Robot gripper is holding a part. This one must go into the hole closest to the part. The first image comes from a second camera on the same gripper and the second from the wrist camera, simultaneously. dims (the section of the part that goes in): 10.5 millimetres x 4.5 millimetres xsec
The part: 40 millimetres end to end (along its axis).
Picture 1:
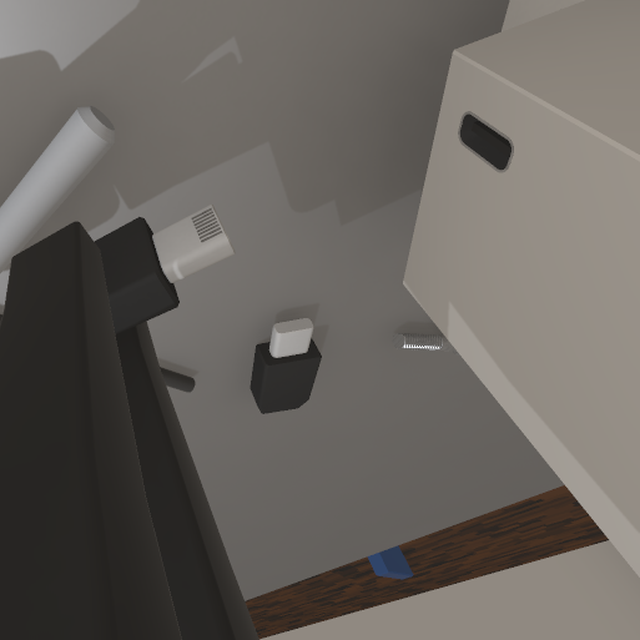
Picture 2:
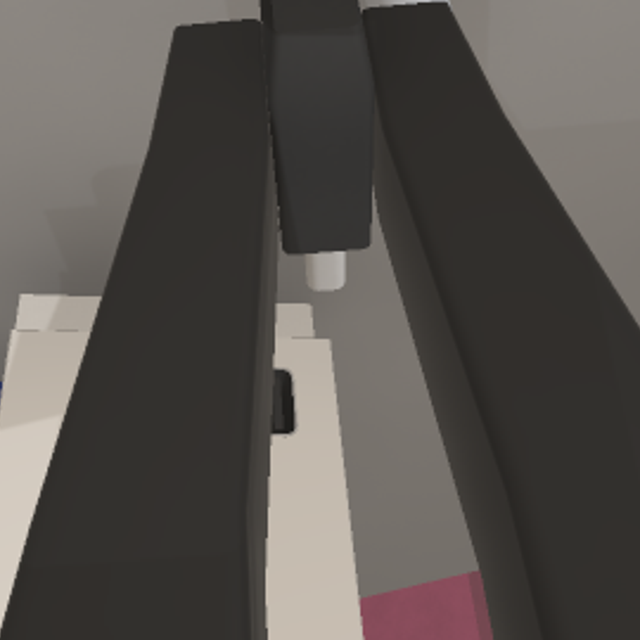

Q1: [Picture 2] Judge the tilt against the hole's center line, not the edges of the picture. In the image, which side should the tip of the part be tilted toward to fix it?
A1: Left

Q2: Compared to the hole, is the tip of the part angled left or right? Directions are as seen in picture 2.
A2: Right.

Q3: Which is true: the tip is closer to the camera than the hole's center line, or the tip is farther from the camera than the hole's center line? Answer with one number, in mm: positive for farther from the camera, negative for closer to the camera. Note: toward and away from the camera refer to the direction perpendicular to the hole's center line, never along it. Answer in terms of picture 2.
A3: 0

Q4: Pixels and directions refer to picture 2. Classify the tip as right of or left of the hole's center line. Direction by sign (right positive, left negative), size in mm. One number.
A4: 0

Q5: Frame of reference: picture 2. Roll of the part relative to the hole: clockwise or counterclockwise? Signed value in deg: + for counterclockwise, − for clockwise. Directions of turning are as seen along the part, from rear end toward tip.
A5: 0
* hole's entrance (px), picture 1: (484, 141)
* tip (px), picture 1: (224, 227)
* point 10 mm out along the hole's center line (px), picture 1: (408, 166)
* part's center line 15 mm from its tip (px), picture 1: (141, 268)
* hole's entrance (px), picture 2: (278, 400)
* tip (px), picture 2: (323, 255)
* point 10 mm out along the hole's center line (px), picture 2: (288, 367)
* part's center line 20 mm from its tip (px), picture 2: (318, 142)
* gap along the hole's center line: 37 mm
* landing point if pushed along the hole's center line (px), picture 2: (277, 401)
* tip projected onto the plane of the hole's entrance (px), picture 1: (484, 141)
